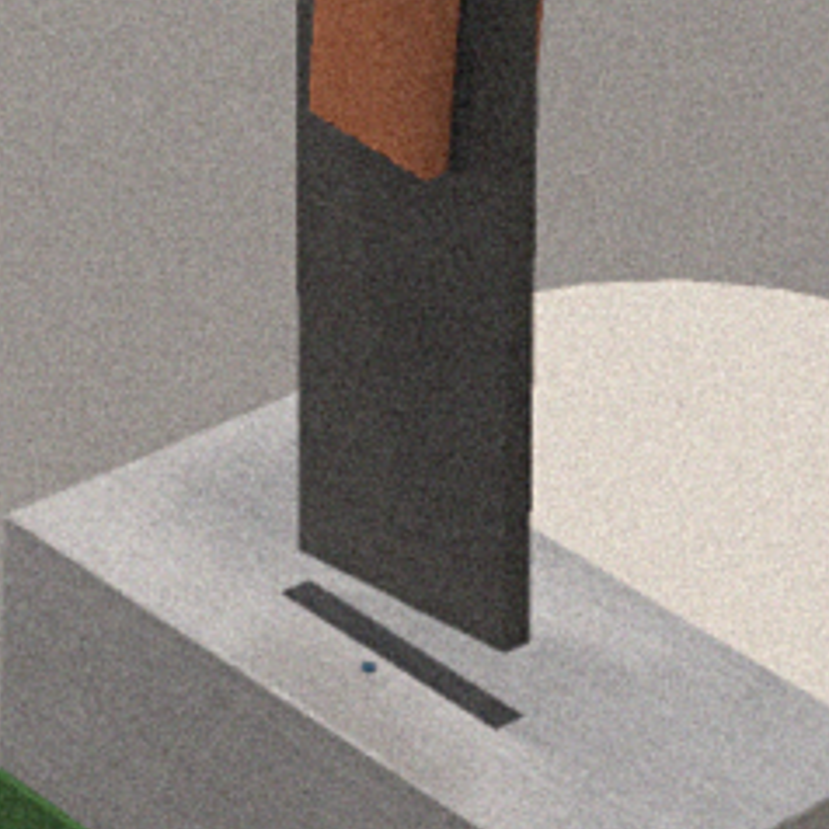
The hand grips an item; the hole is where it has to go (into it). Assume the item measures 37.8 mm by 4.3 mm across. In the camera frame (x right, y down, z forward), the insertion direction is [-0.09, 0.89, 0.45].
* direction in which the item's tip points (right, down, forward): [-0.03, 0.94, 0.34]
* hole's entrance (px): [400, 653]
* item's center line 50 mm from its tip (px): [413, 211]
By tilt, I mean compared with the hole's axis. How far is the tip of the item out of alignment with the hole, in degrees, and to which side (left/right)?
3 degrees, right
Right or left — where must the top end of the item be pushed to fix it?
It must be pushed to the right.
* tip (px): [411, 596]
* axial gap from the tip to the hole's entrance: 8.8 mm
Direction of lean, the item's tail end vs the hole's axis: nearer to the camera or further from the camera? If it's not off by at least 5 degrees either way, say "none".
further
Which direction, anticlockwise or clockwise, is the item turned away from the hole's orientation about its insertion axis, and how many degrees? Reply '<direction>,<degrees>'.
clockwise,3
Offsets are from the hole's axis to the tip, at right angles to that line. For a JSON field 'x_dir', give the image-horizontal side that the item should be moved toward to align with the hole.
left
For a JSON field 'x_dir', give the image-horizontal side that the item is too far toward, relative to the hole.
right
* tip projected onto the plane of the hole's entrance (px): [407, 657]
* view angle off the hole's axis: 56 degrees
